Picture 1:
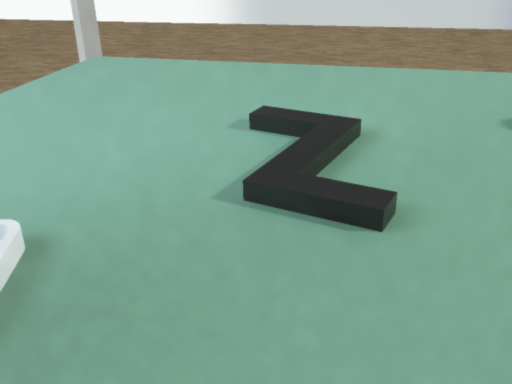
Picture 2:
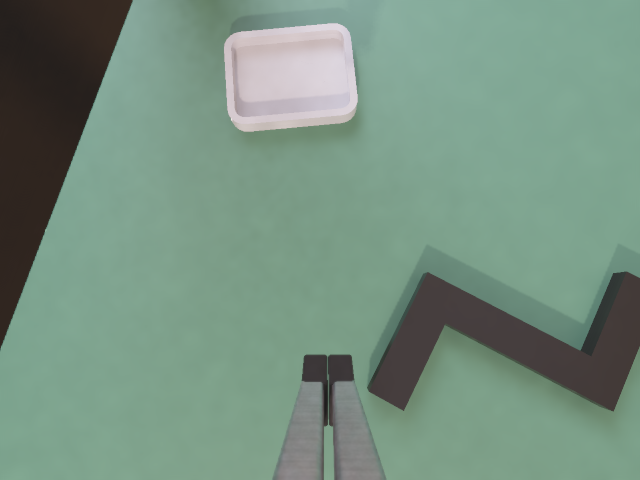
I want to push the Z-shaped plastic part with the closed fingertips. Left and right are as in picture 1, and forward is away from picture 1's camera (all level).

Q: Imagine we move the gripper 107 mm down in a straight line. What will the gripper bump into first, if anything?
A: Nothing
